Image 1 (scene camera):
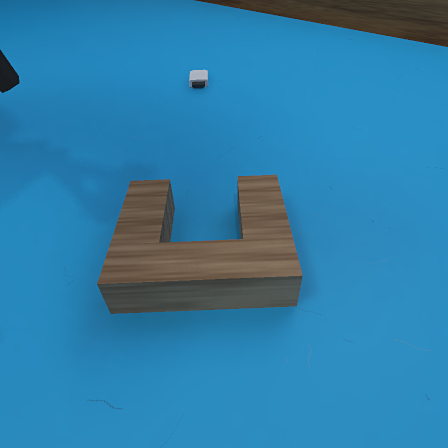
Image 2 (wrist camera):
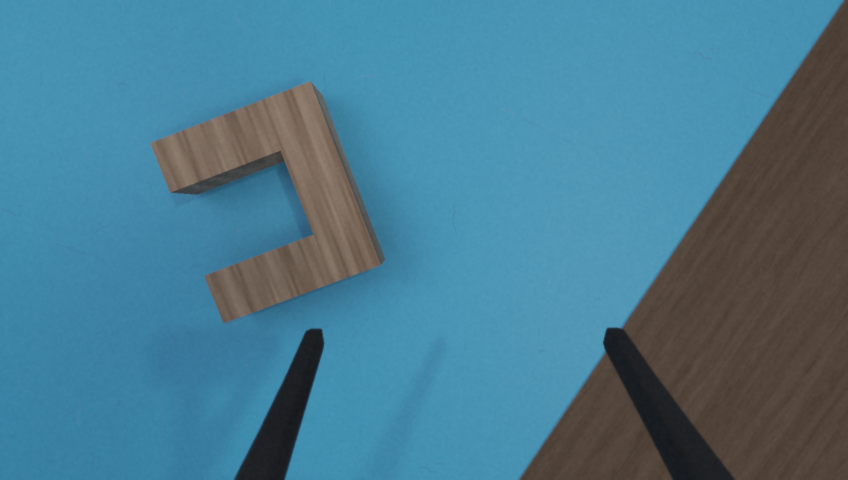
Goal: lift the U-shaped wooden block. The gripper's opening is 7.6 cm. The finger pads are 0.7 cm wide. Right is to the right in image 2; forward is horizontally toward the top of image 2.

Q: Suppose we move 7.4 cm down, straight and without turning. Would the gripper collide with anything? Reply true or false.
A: false

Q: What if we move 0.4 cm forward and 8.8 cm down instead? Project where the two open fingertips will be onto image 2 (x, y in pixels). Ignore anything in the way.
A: (367, 275) and (527, 274)

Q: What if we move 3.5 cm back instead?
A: (325, 462) and (601, 461)
